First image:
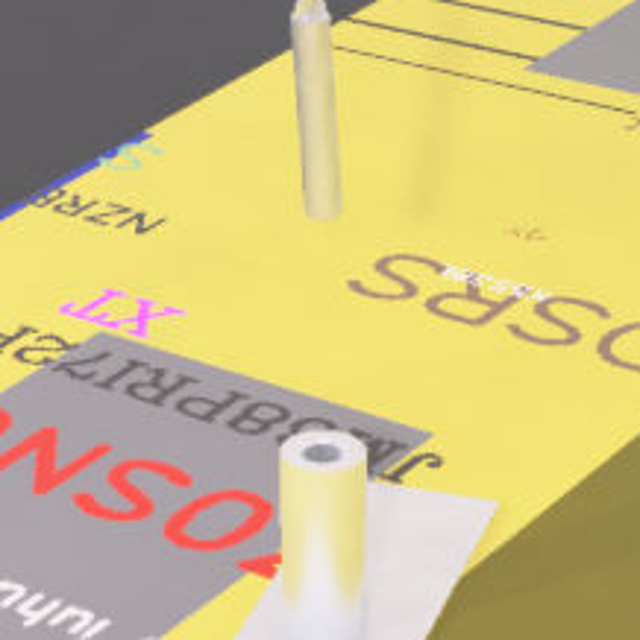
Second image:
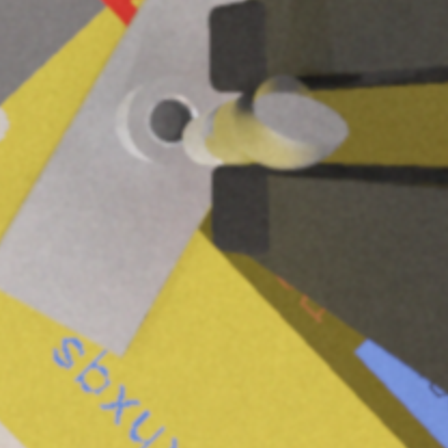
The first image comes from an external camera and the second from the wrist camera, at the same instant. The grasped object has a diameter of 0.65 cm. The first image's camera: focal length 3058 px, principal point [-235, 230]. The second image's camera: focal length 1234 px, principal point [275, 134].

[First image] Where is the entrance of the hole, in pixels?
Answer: [323, 450]
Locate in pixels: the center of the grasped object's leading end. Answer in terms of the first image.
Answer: [324, 215]
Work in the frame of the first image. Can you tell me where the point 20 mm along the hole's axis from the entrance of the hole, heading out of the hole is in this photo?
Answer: [322, 352]
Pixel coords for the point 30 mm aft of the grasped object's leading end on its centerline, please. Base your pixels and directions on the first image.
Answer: [312, 53]
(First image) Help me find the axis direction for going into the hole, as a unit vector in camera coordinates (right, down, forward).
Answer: [0.08, 0.91, 0.41]
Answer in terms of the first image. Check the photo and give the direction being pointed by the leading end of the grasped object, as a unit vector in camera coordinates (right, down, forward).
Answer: [0.14, 0.91, 0.39]
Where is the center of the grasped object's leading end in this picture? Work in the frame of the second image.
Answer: [207, 139]
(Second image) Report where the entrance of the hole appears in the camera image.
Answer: [172, 120]
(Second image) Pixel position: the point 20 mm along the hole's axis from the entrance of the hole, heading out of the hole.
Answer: [185, 119]
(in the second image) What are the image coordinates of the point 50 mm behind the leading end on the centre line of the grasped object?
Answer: [247, 131]
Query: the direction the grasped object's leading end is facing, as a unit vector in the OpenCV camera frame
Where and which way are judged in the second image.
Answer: [-0.13, 0.02, 0.99]
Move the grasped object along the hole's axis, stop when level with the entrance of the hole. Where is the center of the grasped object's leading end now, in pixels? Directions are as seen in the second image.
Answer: [171, 137]
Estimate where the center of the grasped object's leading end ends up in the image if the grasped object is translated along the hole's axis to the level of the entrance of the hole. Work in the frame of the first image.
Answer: [325, 458]
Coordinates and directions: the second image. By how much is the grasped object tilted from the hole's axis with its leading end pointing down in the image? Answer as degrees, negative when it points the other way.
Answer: +1
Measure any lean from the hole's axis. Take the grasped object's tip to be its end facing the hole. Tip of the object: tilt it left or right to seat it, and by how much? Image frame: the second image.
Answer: Left by 3°
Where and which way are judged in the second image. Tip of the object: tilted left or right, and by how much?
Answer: Right by 3°
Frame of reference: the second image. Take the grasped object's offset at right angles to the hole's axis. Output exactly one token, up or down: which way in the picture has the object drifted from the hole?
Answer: down
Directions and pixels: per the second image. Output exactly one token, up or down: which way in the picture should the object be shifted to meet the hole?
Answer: up
